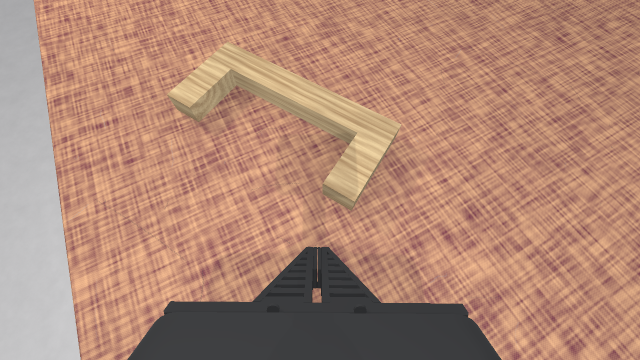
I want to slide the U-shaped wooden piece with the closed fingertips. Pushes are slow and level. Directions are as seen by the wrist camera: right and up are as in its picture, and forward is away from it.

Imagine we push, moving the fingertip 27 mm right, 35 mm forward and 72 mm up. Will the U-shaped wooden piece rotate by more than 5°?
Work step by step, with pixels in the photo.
The push goes from [317, 256] to [355, 142].
In the photo, it goes mostly up.
The center of mass is at [290, 107]. Projected to the push's height, it's at [289, 103].
The push's line passes right of the center of mass.
Pushing up, right of the center of mass, turns it counterclockwise.
Answer: Yes.

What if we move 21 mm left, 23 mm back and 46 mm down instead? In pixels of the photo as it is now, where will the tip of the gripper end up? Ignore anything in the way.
[275, 359]

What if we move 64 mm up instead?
[317, 147]

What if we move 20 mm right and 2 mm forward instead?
[351, 255]

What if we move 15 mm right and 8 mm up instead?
[343, 243]
